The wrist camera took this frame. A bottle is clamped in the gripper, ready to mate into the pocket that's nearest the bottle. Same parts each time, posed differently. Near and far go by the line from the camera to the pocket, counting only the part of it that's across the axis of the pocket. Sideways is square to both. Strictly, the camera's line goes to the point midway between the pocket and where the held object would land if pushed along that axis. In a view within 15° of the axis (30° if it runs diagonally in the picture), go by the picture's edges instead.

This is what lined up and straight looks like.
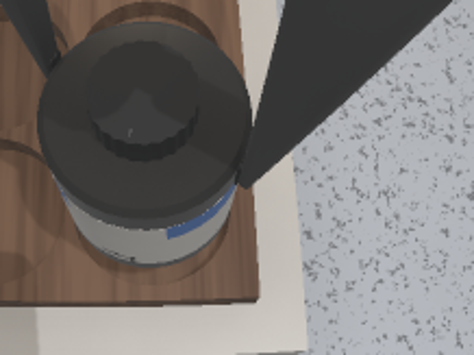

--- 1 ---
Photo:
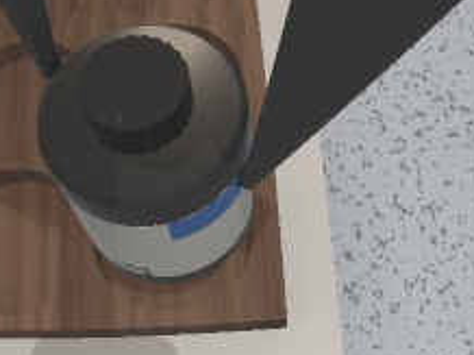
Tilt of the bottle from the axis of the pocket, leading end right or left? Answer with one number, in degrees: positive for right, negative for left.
-2
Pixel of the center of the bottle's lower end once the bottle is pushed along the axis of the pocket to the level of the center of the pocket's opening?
[176, 223]
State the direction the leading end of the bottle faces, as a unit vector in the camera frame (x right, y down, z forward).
[0.12, 0.51, 0.85]

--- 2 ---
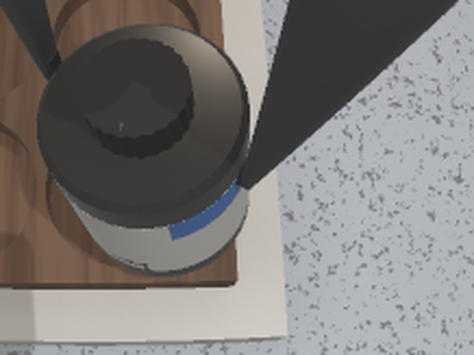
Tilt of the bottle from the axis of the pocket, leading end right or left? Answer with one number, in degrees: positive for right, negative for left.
+7
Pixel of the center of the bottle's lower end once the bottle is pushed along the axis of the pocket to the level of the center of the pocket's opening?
[165, 208]
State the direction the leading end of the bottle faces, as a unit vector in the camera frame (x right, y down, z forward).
[0.10, 0.46, 0.88]

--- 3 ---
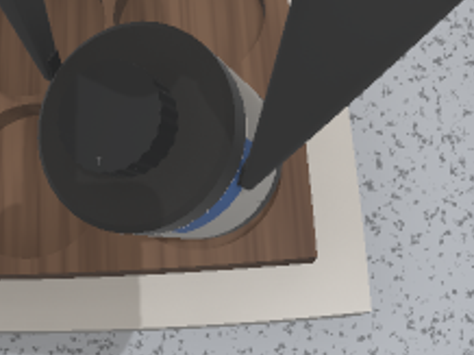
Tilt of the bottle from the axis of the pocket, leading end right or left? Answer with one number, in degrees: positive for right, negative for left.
+15
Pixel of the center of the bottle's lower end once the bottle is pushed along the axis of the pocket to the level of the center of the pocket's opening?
[205, 162]
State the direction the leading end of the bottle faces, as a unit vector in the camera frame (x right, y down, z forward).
[0.35, 0.19, 0.92]

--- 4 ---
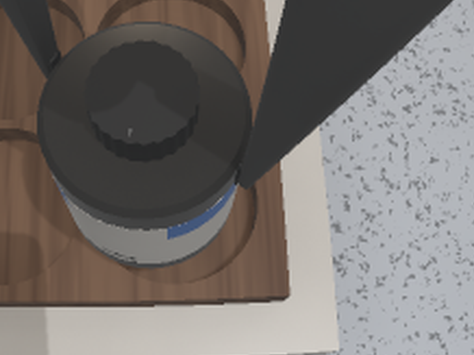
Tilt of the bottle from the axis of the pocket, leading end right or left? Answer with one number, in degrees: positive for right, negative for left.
0
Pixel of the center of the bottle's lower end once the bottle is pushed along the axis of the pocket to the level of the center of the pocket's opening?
[151, 195]
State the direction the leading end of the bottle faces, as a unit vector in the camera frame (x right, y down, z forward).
[0.01, 0.41, 0.91]

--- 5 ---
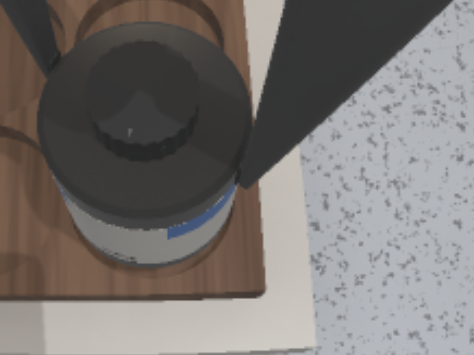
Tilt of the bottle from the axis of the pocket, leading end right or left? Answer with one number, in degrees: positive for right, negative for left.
0
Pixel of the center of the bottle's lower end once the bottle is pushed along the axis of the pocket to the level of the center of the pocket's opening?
[151, 196]
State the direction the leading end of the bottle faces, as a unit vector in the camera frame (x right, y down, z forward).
[0.00, 0.41, 0.91]

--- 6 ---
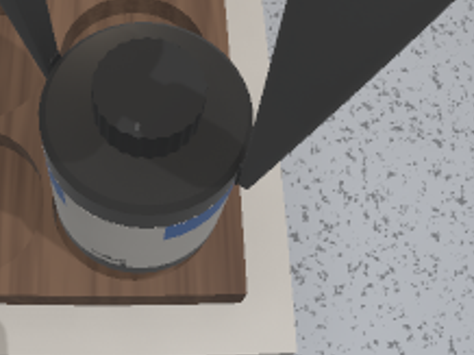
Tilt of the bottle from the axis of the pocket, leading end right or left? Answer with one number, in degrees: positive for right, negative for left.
-2
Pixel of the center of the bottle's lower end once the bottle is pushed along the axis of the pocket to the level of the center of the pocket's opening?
[138, 207]
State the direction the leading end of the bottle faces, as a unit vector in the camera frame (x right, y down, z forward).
[-0.08, 0.45, 0.89]

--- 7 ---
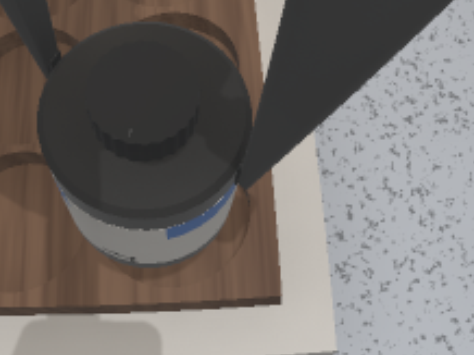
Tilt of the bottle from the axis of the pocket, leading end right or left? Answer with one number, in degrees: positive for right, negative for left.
-6
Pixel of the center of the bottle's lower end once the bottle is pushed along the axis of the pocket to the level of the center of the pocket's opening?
[160, 213]
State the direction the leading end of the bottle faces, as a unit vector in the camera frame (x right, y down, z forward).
[0.00, 0.41, 0.91]
